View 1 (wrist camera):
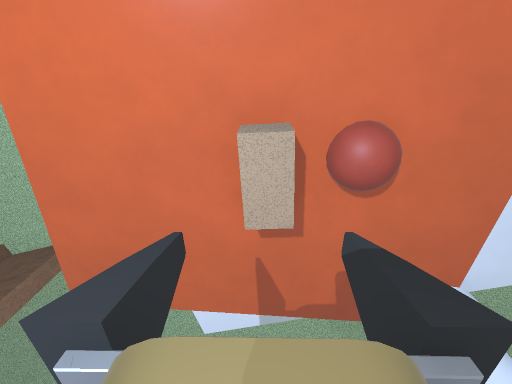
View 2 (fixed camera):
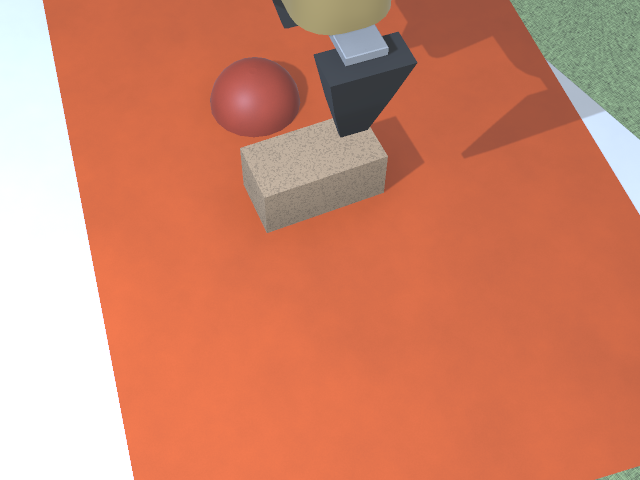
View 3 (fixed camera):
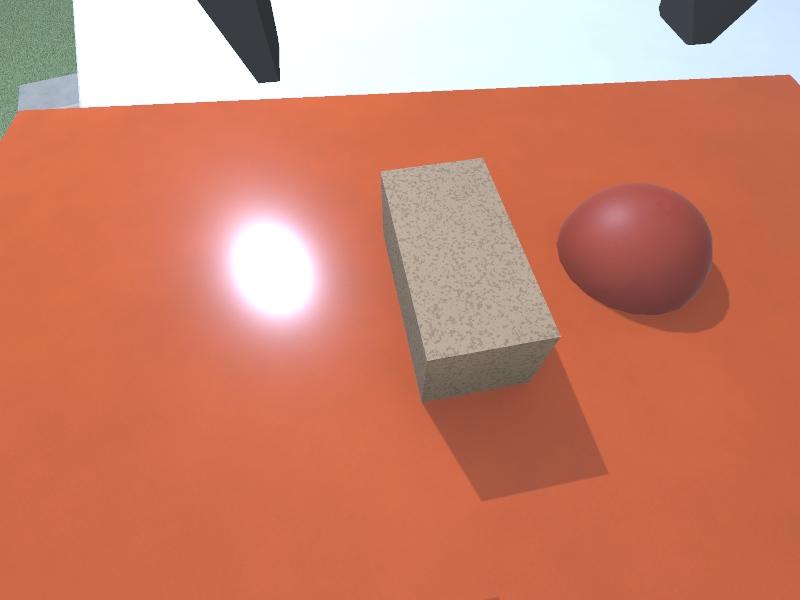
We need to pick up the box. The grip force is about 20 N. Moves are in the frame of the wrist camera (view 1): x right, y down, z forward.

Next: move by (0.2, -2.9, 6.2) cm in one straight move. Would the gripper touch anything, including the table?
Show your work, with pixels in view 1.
Path of the gripper's tip: (262, 243) to (262, 193)
Height above the table: 11.8 cm to 5.0 cm
Nothing is in the way.
Answer: No
